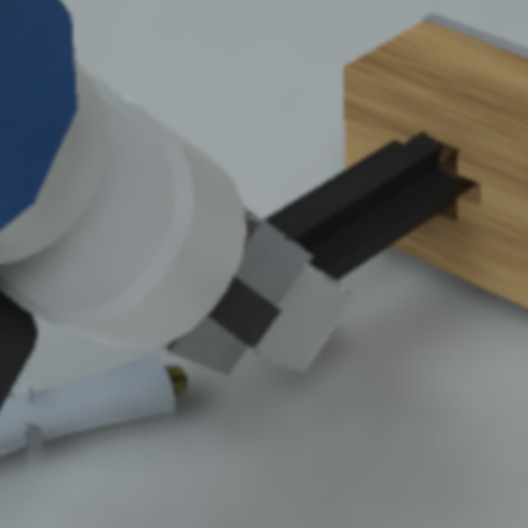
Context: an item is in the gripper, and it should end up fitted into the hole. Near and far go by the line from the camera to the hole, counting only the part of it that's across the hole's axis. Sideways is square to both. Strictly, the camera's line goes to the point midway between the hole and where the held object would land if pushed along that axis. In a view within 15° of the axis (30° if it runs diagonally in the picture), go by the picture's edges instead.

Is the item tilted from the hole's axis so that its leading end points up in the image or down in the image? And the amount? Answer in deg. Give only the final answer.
1° down
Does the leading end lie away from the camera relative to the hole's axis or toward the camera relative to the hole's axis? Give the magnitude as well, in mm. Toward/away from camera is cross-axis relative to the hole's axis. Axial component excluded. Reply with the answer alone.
4.7 mm away
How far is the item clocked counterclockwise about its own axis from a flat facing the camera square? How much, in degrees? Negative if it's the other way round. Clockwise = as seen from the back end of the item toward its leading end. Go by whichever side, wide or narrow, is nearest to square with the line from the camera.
33
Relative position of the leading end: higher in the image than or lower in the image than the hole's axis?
higher
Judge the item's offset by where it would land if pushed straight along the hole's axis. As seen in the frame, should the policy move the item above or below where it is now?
Below
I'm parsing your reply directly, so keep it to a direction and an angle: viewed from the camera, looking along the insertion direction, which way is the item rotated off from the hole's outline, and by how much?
clockwise 13°
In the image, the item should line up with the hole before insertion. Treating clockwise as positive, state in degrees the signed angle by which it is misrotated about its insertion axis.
+13°
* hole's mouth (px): (446, 181)
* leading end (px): (425, 170)
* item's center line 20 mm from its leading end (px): (378, 200)
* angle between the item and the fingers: 44°
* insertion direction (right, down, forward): [0.59, -0.38, 0.71]
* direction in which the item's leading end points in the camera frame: [0.59, -0.37, 0.71]
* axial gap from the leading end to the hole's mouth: 0.3 mm
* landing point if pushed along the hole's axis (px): (425, 170)
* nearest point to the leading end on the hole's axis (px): (446, 181)
